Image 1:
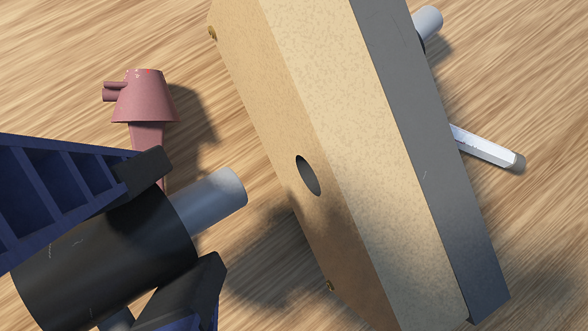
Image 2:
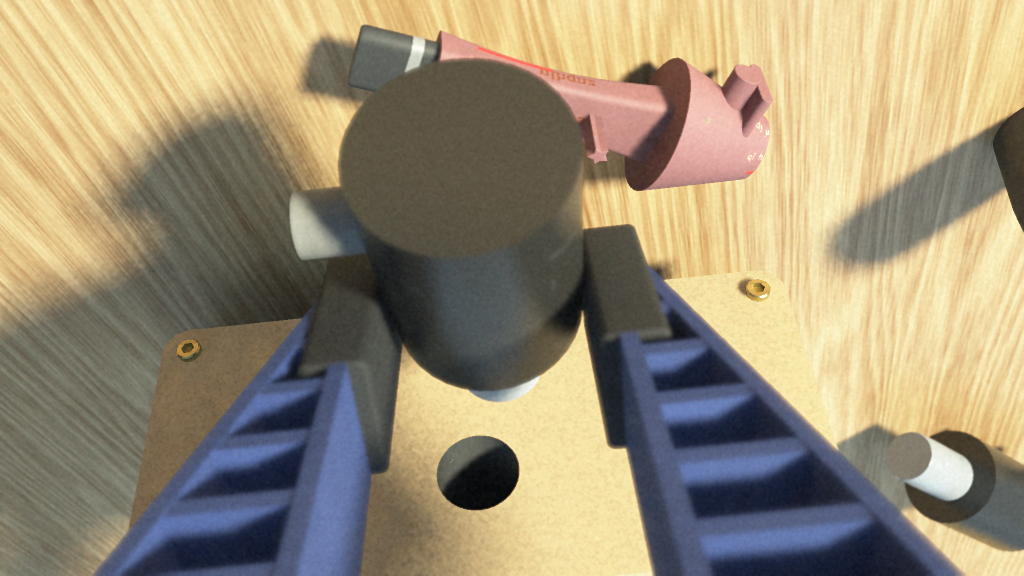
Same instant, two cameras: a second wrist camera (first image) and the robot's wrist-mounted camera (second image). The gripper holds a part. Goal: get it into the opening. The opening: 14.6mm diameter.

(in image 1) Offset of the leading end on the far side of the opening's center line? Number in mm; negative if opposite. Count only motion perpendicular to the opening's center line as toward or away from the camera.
+6.5
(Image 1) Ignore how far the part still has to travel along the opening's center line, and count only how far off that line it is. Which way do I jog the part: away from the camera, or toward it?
toward
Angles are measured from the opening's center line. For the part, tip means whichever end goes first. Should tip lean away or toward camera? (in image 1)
toward
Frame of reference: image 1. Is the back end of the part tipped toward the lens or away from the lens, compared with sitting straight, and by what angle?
Toward the lens, 10°
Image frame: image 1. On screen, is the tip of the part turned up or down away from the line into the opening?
up
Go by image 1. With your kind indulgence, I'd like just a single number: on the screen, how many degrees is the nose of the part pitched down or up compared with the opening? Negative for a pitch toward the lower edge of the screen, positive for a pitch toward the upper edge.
+2°
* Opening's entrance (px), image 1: (307, 175)
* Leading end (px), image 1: (235, 185)
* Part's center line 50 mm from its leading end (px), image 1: (70, 279)
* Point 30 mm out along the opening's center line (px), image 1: (220, 223)
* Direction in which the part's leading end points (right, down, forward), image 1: [0.78, -0.45, 0.44]
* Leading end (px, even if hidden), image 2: (500, 363)
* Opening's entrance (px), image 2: (478, 471)
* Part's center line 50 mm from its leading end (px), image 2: (466, 190)
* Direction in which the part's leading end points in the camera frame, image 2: [0.07, 0.47, 0.88]
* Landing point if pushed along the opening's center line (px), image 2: (510, 427)
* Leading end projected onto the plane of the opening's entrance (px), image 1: (291, 156)
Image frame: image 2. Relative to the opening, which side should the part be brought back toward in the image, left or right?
Left
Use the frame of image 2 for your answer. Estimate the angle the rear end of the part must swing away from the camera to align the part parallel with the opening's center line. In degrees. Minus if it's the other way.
+11
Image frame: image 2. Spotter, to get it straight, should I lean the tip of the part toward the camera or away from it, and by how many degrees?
Toward the camera, 11°
